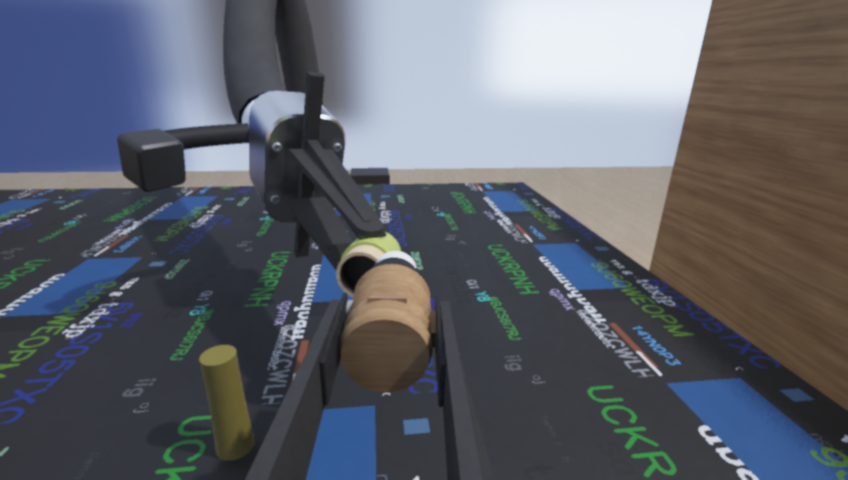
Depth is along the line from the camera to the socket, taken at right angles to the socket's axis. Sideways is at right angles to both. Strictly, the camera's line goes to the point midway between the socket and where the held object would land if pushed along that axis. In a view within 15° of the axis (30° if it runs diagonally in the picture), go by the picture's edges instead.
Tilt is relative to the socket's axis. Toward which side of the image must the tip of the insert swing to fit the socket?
Right
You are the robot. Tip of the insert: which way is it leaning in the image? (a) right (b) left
b
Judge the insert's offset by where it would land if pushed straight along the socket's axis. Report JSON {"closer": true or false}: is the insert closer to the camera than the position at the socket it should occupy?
{"closer": true}
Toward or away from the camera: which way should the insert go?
Away from the camera
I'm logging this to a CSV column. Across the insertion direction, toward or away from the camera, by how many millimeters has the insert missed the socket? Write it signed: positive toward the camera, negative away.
12.8
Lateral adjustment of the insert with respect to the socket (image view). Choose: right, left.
Left
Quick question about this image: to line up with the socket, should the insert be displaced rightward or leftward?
It should be displaced leftward.
